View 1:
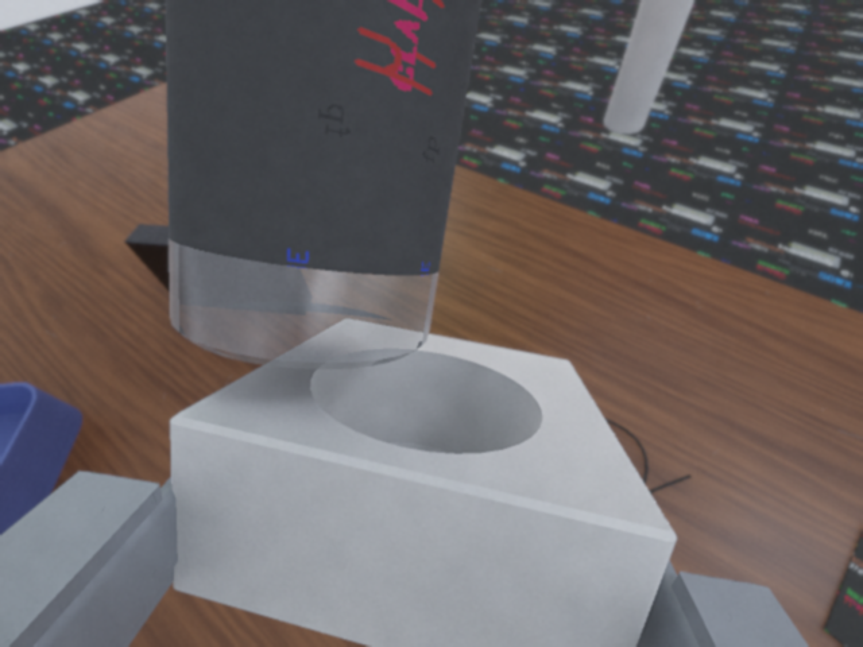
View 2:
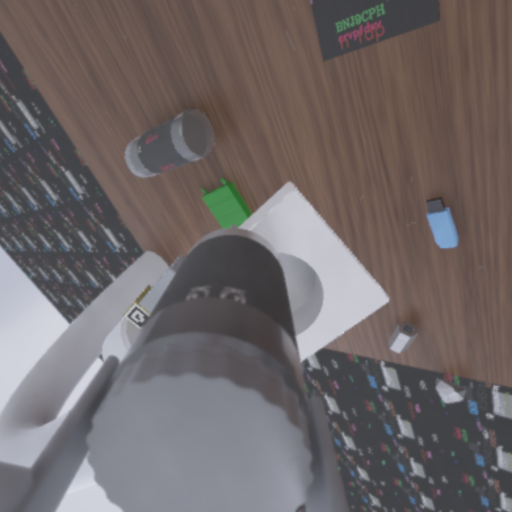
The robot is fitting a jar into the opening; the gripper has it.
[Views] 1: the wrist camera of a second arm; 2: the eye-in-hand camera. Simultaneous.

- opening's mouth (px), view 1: [428, 387]
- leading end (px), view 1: [311, 327]
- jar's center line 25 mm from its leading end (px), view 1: [320, 211]
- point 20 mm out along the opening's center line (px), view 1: [441, 304]
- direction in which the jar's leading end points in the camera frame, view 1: [-0.15, 0.96, 0.24]
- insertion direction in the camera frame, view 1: [-0.15, 0.96, 0.24]
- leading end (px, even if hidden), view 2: [232, 276]
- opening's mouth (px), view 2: [274, 298]
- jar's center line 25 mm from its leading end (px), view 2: [229, 295]
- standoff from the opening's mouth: 10.7 mm
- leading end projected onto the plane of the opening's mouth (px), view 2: [234, 270]
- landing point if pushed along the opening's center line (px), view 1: [308, 372]
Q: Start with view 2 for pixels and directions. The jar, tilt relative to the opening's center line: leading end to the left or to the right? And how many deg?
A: 0°
